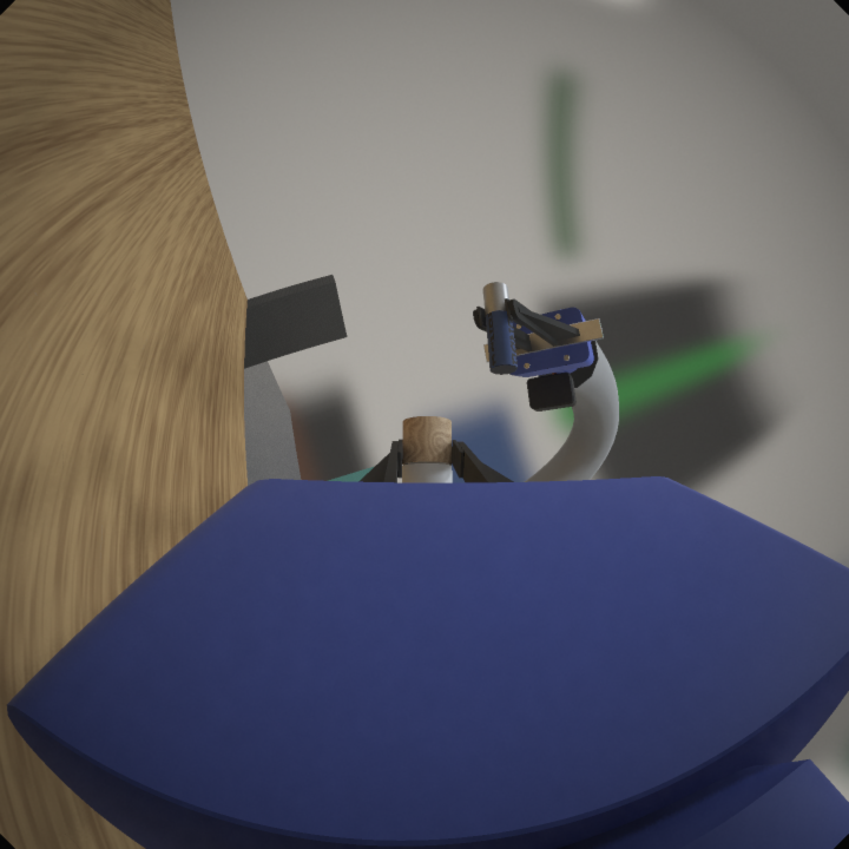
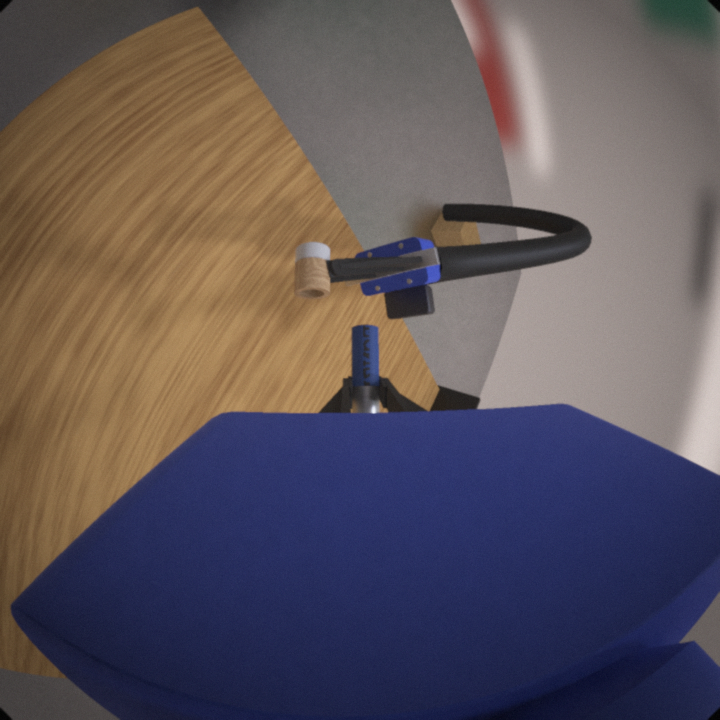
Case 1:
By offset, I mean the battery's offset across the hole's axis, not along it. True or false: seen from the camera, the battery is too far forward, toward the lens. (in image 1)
False

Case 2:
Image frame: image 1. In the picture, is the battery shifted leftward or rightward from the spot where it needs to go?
It's shifted rightward.
